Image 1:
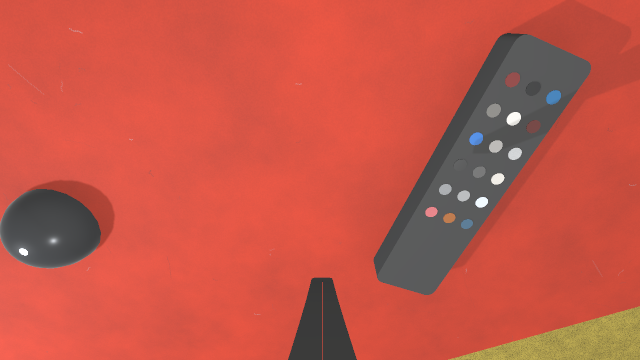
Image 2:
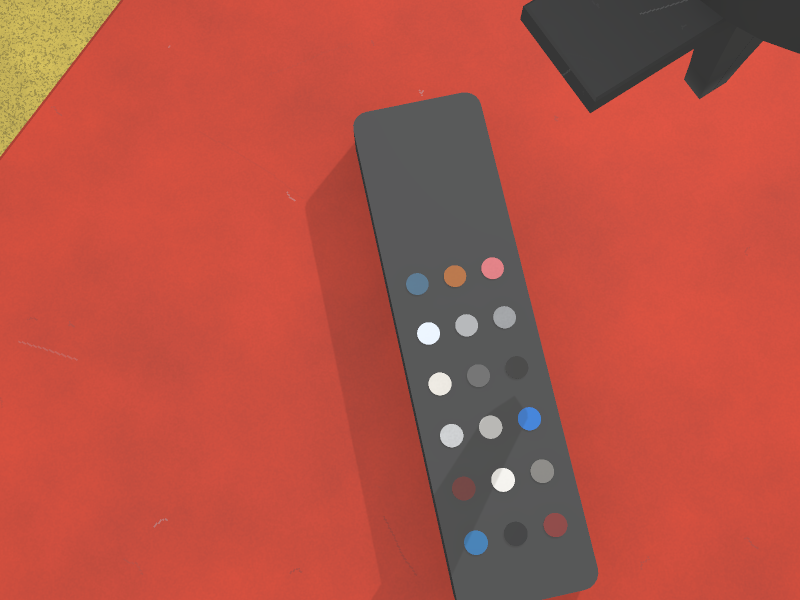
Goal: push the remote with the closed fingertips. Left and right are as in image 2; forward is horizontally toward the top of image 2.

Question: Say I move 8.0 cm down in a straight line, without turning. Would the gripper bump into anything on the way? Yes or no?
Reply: Yes
